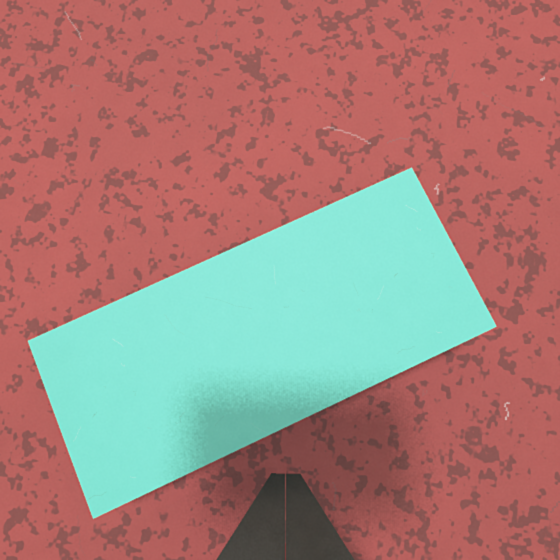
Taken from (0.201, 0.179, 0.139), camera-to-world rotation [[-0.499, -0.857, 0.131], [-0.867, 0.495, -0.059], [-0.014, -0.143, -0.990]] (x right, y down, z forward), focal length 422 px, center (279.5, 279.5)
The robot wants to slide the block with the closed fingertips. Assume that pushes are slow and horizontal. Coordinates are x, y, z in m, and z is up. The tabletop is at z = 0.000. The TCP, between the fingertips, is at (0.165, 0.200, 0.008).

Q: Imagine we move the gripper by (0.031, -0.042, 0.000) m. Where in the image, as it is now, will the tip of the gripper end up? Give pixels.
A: (352, 320)

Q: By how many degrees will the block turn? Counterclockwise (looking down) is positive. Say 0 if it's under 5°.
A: 20

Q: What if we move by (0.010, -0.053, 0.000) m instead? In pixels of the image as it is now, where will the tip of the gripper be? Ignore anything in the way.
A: (420, 361)
